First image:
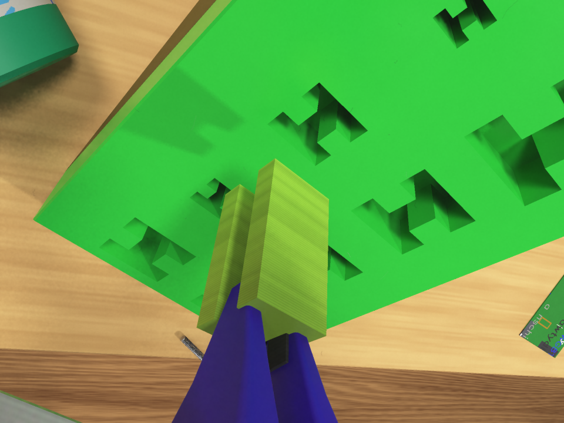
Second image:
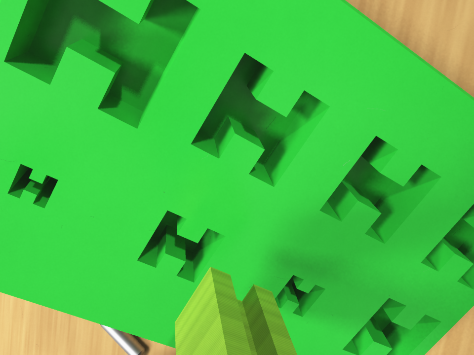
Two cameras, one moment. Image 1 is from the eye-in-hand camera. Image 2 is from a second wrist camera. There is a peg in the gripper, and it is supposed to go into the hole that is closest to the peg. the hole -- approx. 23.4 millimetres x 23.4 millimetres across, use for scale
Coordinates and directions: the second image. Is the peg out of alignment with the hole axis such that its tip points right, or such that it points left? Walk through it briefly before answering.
Tip at [223, 306]
10 mm back along its center line: [228, 329]
If it were straight, that would be at [227, 330]
The difference has a component of 1.4 px right
At about 3.35 px/mm, that's 1.4 / 3.35 = 0.4 mm
Its rear end leans asin(0.4 / 10) = 2° that way, so its tip points left
Final answer: Left

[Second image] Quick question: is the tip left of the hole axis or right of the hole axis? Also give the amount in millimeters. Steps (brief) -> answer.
Tip at [223, 306], hole at [181, 248]
Gap along the axis ≈ 23.1 mm
Pushed straight in, it lands at [217, 262]
Its miss has a component of 34.9 px right
Scale that way ≈ 2.74 px/mm
Offset = 34.9 / 2.74 = 12.7 mm
Final answer: 12.7 mm right

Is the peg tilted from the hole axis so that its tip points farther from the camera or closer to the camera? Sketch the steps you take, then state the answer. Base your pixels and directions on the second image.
Tip at [223, 306]
10 mm back along its center line: [228, 329]
If it were straight, that would be at [227, 330]
The difference has a component of 1.4 px closer to the camera
At about 2.47 px/mm, that's 1.4 / 2.47 = 0.6 mm
Its rear end leans asin(0.6 / 10) = 3° that way, so its tip points farther from the camera
Final answer: Farther

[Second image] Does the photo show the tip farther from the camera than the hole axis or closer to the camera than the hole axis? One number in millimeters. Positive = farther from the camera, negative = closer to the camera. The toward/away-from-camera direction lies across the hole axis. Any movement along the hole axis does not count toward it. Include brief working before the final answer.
The second image: tip at [223, 306], hole at [181, 248]
The first image: tip at [276, 196], hole at [317, 127]
Let g be the gap along the axis, d the offset away from the second image's camera, and s the offset to the right in the second image
s ≈ 12.7 mm
In the second image it looks 19.0 mm out along the axis: 0.58 g + 0.82 d - 0.06 s = 19.0
In the first image it looks -9.7 mm across the axis (right is positive): -0.99 d - 0.14 s = -9.7
Solving: g = 22.8 mm, d = 8.0 mm
Final answer: +8.0
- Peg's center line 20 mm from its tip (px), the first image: [270, 247]
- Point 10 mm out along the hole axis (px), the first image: [314, 146]
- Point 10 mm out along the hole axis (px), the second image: [181, 265]
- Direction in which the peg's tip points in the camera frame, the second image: [-0.17, -0.37, 0.91]
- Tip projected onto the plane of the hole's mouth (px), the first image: [285, 151]
